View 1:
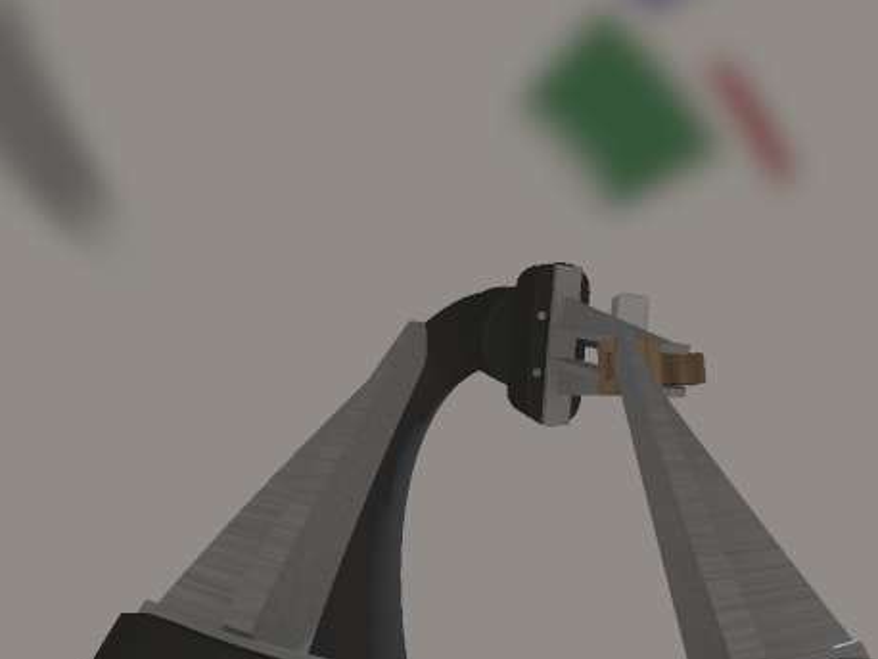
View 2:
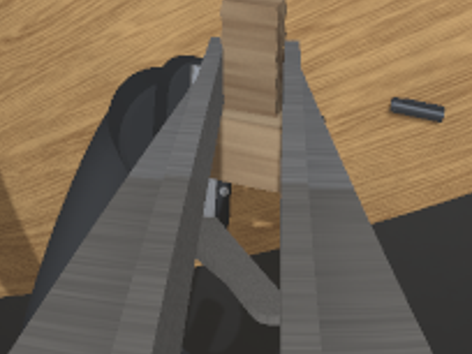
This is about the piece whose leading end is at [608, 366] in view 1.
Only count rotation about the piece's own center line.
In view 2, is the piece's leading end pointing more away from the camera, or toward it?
Away
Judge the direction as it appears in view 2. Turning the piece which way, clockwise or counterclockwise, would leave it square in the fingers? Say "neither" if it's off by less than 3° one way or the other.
Counterclockwise
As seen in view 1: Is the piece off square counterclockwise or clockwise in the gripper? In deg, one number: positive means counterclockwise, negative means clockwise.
15
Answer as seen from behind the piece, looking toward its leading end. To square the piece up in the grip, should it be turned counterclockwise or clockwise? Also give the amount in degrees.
Counterclockwise, 15°
